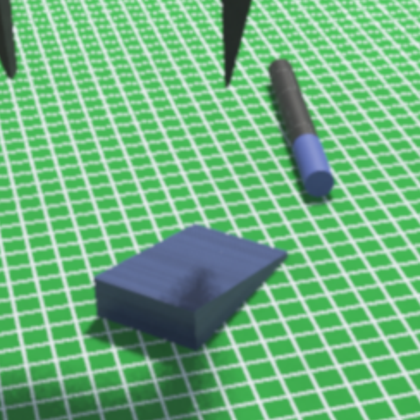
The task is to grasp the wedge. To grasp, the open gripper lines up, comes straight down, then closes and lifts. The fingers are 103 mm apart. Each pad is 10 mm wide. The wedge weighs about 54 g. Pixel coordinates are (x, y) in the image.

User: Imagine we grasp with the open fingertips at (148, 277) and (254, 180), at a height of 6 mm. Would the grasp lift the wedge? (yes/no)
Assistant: no
